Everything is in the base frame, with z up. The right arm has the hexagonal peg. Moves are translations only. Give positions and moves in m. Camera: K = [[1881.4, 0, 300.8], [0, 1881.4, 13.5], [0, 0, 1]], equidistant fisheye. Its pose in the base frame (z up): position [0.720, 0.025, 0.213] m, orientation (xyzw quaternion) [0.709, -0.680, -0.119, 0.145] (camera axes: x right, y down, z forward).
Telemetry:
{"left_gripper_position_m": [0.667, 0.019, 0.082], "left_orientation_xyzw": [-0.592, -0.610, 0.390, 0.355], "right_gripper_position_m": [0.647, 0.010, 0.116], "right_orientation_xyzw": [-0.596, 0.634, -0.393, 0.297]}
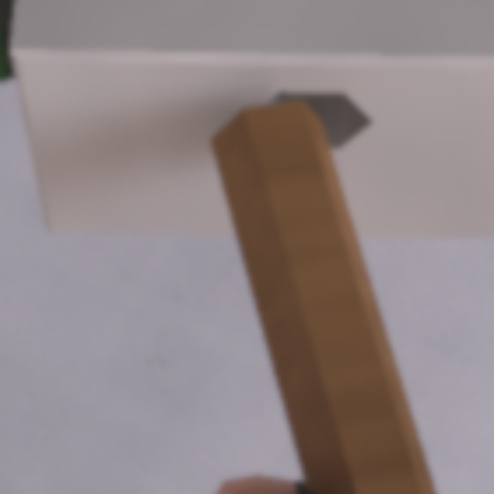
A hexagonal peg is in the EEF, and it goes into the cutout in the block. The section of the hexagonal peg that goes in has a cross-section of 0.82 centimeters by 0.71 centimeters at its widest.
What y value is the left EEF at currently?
0.019 m

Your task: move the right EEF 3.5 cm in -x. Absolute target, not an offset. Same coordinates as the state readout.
[0.612, 0.010, 0.116]

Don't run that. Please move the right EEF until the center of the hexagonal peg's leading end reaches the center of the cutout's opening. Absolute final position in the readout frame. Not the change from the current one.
[0.647, 0.007, 0.115]
